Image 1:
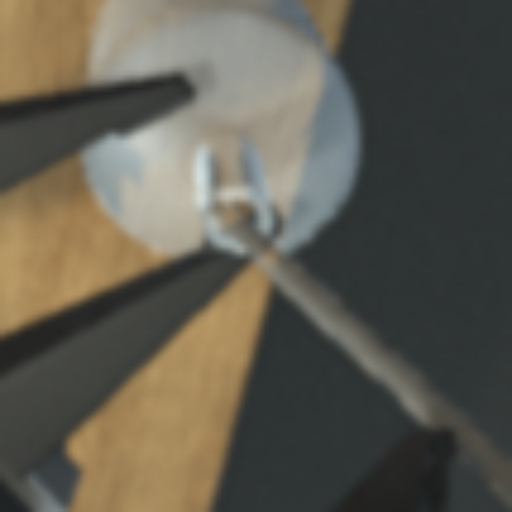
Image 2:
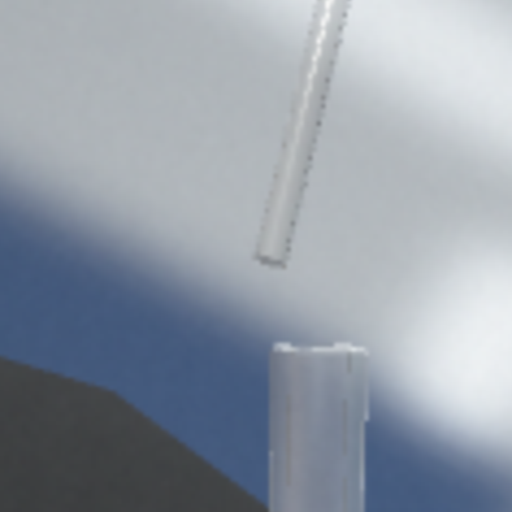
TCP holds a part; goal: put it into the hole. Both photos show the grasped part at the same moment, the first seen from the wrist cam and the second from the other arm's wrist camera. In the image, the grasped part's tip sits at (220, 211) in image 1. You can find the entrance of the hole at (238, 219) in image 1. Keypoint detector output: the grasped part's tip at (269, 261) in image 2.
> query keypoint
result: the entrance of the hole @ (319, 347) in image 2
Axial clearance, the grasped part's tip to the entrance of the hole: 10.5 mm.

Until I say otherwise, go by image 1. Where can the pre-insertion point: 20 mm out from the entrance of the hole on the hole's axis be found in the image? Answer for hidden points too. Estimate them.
(246, 263)

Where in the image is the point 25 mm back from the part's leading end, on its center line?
(285, 271)

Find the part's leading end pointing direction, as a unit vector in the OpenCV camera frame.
[-0.58, -0.44, 0.68]

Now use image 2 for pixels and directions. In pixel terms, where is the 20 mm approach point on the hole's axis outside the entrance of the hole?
(323, 184)

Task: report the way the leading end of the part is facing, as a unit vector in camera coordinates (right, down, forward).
[-0.23, 0.97, -0.05]

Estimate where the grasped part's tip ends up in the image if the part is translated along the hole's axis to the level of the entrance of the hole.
(268, 345)

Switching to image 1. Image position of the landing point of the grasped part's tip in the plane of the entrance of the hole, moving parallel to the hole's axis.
(217, 190)

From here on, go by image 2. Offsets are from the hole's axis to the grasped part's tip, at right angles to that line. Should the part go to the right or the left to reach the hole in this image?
The right

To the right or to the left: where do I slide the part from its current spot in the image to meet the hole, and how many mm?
To the right, 6.5 mm

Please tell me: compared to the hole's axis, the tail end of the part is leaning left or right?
Right

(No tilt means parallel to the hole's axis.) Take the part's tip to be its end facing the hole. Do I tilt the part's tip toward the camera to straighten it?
No.

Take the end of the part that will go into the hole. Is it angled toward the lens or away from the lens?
Toward the lens

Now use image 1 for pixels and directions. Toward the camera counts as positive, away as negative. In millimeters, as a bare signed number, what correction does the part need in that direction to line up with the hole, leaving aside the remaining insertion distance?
-5.9

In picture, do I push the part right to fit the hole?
Yes

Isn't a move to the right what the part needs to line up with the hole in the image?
Yes
